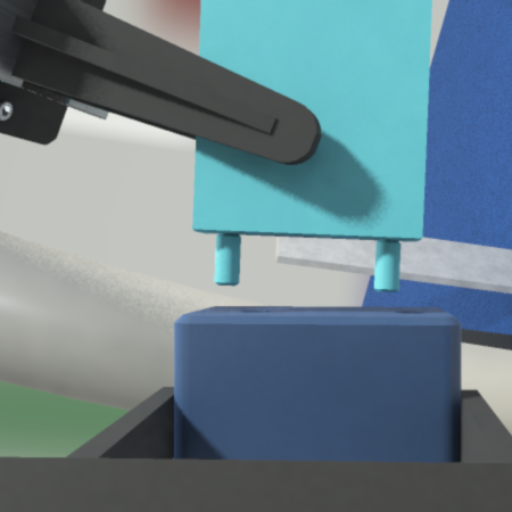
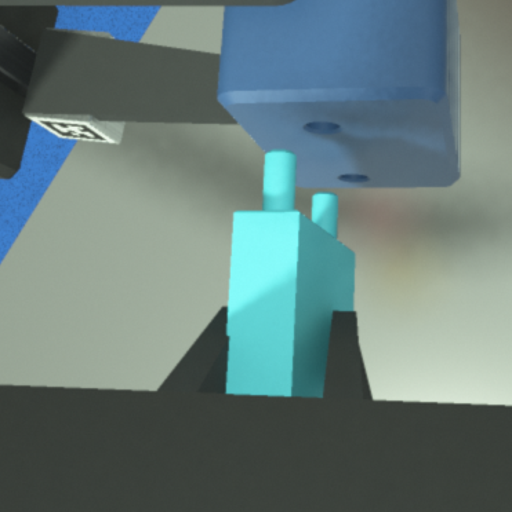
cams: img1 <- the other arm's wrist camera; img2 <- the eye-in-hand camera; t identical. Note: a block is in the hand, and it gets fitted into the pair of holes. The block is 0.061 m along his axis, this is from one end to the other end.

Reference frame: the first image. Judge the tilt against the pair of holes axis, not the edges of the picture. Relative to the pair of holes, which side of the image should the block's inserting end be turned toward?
Right
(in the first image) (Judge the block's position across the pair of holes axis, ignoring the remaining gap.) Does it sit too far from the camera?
No.
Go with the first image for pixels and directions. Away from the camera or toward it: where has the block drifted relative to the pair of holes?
Toward it
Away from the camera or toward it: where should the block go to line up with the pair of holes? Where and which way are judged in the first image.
Away from it
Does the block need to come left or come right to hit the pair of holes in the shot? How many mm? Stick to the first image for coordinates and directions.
Right, 5 mm
